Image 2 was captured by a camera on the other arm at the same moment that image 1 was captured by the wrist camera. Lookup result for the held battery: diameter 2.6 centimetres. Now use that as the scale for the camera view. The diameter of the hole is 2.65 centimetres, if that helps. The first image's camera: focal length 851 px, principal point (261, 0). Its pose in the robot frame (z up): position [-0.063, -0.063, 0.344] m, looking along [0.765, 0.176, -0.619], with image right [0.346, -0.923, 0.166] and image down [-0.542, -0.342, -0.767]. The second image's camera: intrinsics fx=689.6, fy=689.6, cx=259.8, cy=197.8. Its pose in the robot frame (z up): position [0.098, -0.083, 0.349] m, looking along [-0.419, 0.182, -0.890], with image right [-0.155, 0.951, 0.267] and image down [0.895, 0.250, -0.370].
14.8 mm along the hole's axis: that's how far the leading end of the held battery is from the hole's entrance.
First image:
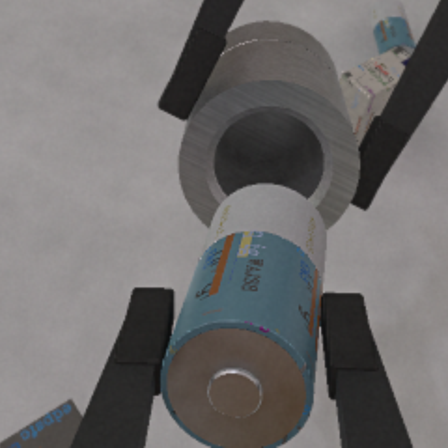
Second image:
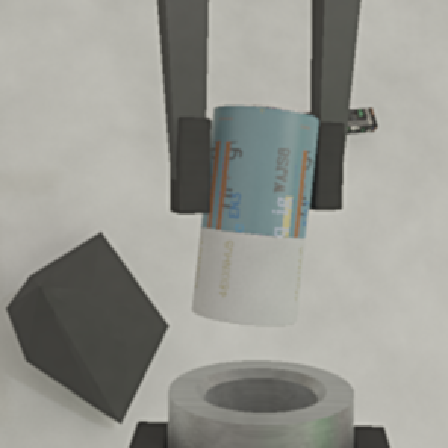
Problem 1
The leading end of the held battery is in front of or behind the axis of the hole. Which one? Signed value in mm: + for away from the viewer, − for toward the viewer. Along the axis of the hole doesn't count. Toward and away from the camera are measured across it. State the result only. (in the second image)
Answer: +9.1

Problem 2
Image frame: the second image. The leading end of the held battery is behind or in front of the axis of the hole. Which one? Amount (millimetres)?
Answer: Behind, 9.1 mm

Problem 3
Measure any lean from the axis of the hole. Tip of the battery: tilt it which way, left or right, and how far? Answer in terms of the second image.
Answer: 5° to the right

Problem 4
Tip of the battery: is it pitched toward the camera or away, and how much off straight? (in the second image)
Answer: Toward, 4°

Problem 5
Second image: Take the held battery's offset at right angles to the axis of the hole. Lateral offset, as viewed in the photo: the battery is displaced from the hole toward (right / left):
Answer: Left

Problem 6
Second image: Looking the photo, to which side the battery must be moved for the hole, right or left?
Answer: Right
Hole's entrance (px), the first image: (269, 166)
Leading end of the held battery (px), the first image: (268, 236)
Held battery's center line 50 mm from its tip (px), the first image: (235, 390)
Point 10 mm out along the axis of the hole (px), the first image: (269, 185)
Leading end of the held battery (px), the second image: (244, 316)
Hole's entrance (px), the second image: (261, 388)
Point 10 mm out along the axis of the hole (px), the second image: (262, 346)
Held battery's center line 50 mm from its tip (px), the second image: (266, 113)
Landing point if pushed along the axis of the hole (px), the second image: (243, 375)
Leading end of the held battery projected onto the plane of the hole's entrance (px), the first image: (268, 206)

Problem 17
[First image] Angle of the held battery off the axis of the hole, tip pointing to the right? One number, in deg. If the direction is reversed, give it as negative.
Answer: +7

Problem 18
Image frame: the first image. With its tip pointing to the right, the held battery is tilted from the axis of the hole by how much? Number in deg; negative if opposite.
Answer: +7
